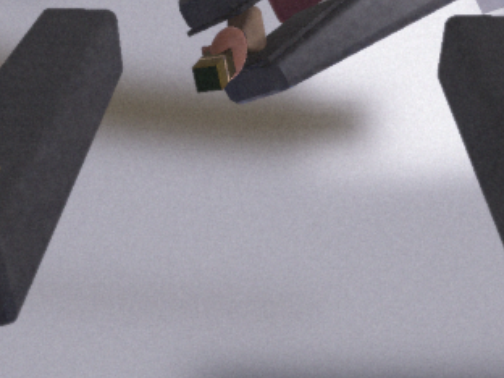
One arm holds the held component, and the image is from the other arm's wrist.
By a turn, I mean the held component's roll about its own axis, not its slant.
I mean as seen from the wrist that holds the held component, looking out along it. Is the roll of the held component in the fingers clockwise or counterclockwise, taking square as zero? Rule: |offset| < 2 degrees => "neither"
Counterclockwise
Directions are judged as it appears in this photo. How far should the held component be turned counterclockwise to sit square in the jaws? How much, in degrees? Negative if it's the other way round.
19
